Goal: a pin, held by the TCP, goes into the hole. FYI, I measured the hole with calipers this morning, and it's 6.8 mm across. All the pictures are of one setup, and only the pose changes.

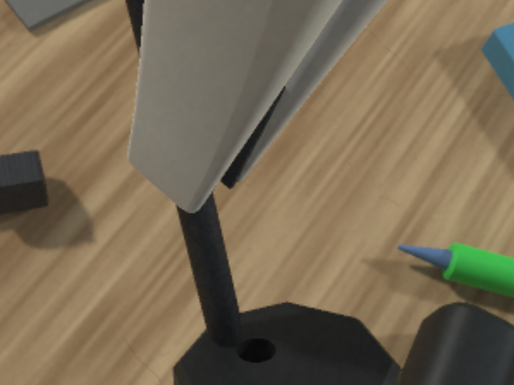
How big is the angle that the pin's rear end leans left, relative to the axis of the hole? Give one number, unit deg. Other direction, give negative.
9.1

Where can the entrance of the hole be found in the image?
(256, 350)

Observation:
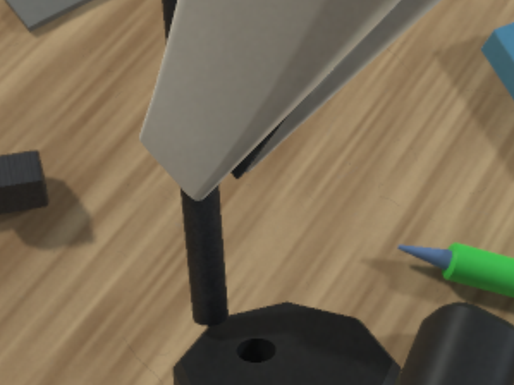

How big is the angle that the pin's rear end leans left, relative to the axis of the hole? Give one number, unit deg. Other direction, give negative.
1.3

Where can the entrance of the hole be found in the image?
(256, 350)

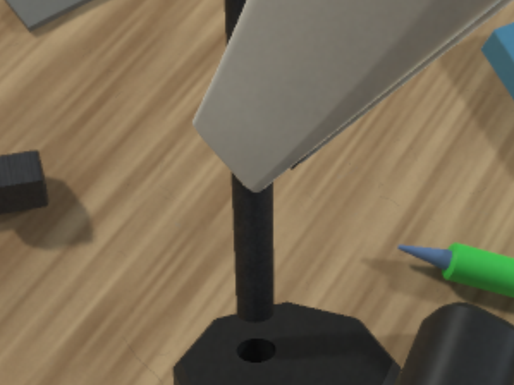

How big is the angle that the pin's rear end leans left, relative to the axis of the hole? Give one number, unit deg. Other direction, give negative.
0.0

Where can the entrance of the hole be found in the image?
(256, 350)

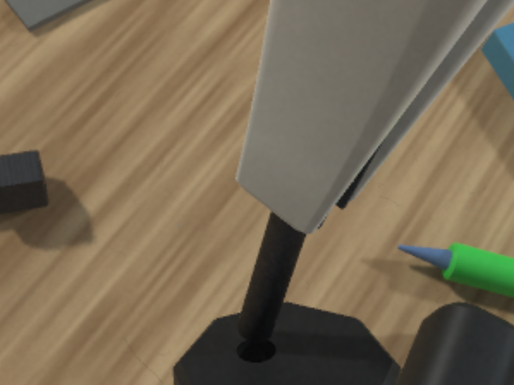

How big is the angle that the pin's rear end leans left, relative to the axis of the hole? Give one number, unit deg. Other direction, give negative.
-13.7

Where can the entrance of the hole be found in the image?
(256, 350)

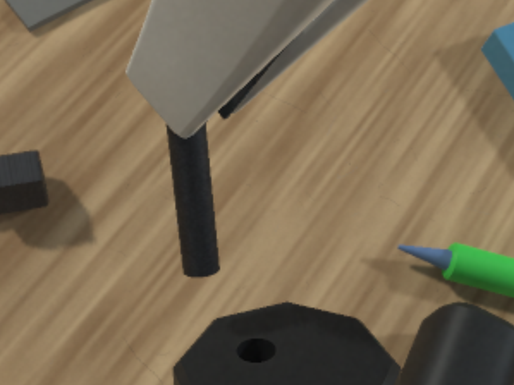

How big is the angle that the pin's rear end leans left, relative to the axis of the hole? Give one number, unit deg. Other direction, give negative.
2.5

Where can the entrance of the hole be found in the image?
(256, 350)

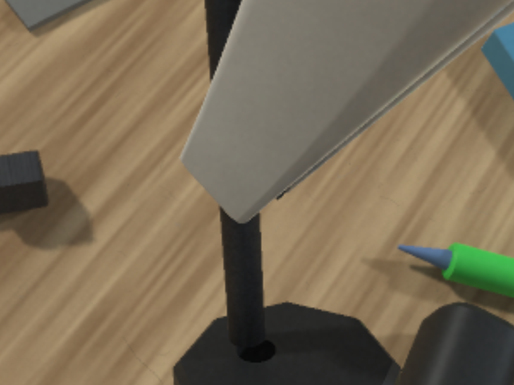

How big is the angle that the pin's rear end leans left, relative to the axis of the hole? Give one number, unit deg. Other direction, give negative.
1.3

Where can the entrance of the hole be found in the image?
(256, 350)
